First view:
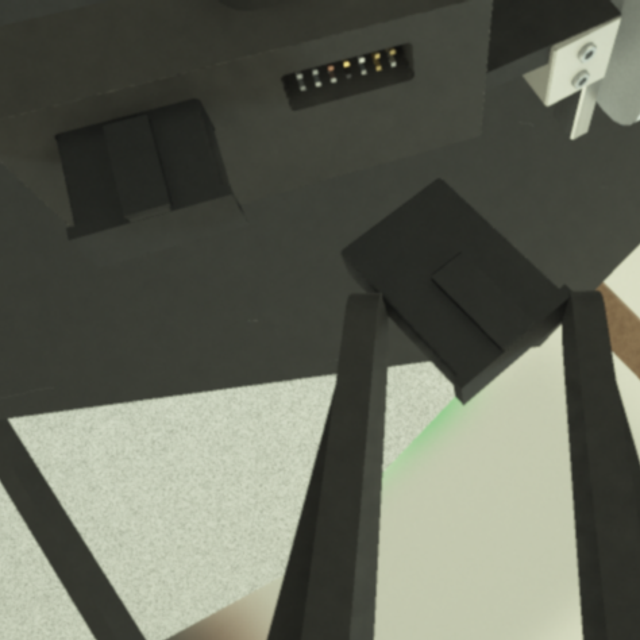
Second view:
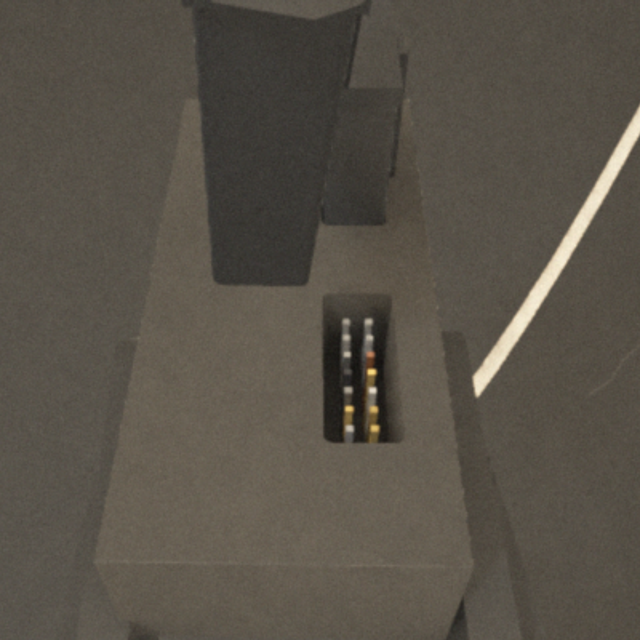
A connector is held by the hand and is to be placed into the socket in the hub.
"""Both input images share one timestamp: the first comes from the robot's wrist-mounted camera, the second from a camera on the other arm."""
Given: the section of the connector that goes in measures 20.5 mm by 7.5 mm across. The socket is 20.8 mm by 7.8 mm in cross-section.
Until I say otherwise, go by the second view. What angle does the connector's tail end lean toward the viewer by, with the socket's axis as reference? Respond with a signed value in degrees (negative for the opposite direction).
21
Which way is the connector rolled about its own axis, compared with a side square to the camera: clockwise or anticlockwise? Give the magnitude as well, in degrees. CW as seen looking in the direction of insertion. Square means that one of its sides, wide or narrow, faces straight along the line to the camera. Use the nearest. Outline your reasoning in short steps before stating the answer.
Across its leading end, its midline runs from (214, 172) to (307, 174)
Square to the camera, that would run from (215, 170) to (307, 176)
So it's rolled about 2° anticlockwise
Answer: anticlockwise, 2 degrees
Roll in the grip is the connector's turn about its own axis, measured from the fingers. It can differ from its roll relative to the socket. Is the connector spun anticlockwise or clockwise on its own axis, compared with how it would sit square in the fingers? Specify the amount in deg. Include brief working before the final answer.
Across its leading end, its midline runs from (214, 172) to (307, 174)
Square in the fingers, that would run from (215, 171) to (307, 175)
So it's rolled about 1° anticlockwise
Answer: anticlockwise, 1 degree
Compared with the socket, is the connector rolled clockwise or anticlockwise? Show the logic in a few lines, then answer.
Across its leading end, its midline runs from (214, 172) to (307, 174)
Matched to the socket, that would run from (215, 170) to (307, 176)
So it's rolled about 2° anticlockwise
Answer: anticlockwise
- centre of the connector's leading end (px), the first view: (394, 225)
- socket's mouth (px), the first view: (350, 77)
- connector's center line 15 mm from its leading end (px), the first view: (455, 287)
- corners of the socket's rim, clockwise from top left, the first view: (279, 76), (412, 41), (414, 79), (291, 112)
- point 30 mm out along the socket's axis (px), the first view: (412, 238)
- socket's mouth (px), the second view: (360, 362)
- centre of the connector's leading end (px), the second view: (261, 173)
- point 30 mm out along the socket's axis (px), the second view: (387, 78)
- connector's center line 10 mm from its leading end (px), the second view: (264, 85)
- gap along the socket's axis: 21.7 mm
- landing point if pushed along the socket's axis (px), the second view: (269, 356)
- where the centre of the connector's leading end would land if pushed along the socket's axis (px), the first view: (354, 119)
